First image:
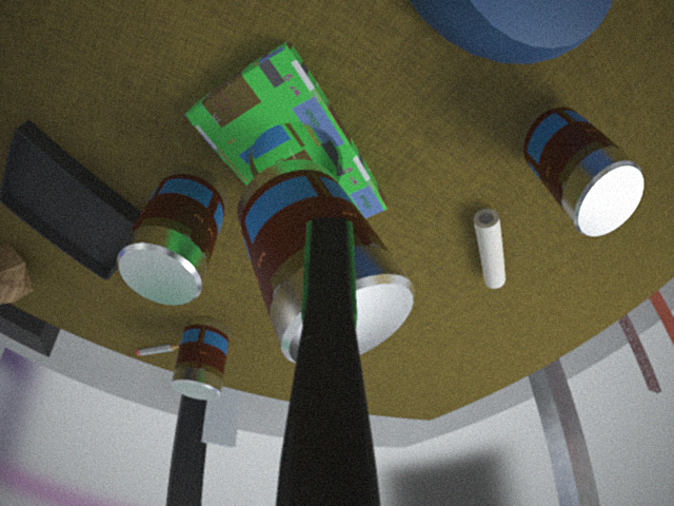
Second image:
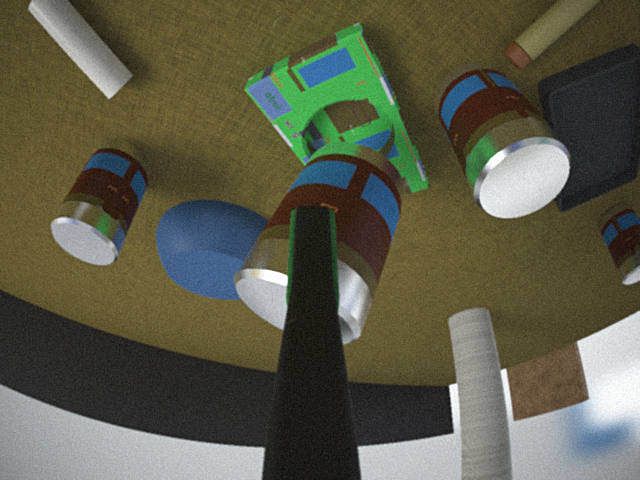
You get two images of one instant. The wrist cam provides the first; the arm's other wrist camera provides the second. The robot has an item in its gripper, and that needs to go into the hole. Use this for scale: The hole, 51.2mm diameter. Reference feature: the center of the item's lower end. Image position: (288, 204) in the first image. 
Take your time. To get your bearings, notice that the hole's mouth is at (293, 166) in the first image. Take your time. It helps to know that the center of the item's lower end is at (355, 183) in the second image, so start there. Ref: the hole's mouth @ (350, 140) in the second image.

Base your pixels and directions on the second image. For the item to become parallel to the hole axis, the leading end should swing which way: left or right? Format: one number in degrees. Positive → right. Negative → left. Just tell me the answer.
-21
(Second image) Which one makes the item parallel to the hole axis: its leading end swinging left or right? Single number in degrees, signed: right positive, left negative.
-21
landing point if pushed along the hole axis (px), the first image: (293, 166)
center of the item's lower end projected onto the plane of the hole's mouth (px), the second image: (350, 140)
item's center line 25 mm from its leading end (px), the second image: (338, 219)
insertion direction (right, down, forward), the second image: [0.00, -0.82, 0.58]
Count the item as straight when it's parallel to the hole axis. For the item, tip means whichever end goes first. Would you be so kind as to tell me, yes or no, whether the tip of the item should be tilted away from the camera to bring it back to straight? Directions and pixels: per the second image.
No
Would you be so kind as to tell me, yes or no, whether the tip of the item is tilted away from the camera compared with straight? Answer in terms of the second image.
Yes
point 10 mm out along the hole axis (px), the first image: (292, 175)
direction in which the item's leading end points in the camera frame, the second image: [0.37, -0.75, 0.55]
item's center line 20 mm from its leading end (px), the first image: (301, 230)
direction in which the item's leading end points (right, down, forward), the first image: [-0.39, -0.67, 0.63]
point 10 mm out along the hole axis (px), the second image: (351, 151)
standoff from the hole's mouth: 34.6 mm
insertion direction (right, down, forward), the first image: [-0.03, -0.72, 0.69]
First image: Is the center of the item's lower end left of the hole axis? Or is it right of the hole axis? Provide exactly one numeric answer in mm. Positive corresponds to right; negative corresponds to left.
-0.1
